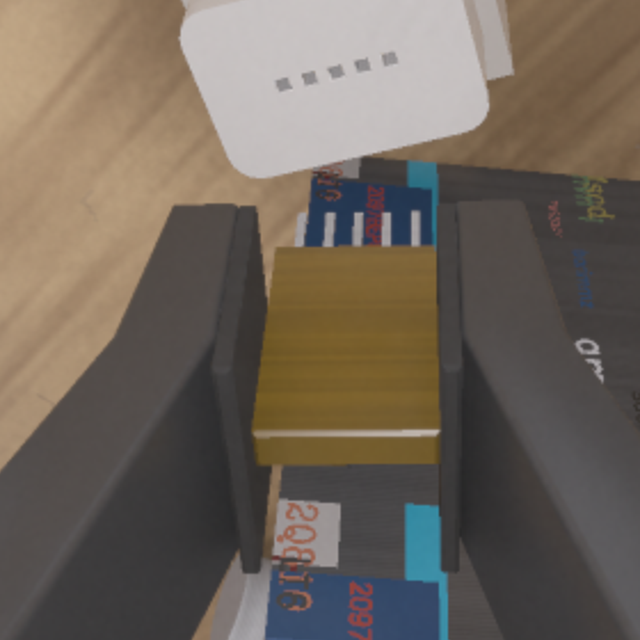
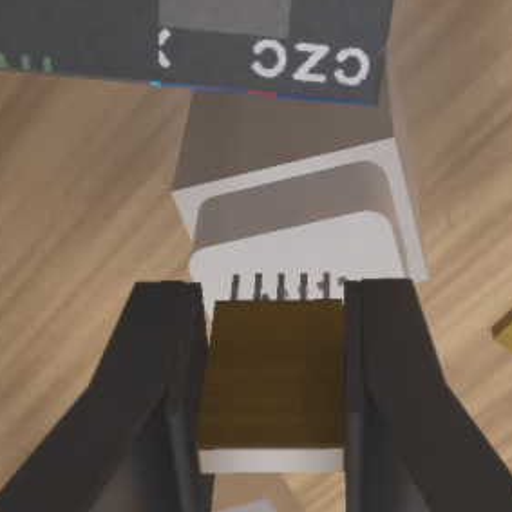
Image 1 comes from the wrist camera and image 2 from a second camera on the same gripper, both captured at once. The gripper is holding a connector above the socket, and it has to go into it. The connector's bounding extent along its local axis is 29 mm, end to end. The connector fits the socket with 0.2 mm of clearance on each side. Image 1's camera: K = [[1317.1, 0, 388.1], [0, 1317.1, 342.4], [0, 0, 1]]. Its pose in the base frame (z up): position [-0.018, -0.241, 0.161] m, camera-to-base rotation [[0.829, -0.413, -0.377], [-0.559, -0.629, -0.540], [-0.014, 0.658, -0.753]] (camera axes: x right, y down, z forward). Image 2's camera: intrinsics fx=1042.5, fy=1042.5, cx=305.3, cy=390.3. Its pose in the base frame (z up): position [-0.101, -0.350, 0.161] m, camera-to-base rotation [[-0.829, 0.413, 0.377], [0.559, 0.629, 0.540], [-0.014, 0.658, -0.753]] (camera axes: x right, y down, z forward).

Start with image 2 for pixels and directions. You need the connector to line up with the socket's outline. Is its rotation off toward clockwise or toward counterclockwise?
It's off toward clockwise.
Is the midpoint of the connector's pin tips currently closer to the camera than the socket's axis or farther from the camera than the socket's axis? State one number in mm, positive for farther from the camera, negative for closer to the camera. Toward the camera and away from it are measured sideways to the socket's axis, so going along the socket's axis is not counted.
-8.9
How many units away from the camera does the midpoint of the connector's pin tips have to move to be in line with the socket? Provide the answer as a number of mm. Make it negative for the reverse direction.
8.9
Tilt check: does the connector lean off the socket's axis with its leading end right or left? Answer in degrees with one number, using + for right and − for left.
0
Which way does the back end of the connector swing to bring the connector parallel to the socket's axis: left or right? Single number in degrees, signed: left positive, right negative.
0
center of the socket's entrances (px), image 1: [336, 73]
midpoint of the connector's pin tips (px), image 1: [358, 215]
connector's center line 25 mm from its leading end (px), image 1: [348, 408]
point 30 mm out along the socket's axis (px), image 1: [318, 276]
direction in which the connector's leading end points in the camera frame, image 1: [0.01, -0.66, 0.75]
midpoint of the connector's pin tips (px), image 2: [281, 276]
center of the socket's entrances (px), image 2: [303, 290]
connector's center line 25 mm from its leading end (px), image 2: [273, 427]
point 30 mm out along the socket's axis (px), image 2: [298, 459]
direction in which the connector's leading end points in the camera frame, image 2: [0.01, -0.66, 0.75]
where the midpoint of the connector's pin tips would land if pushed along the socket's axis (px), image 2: [284, 229]
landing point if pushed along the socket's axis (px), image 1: [362, 156]
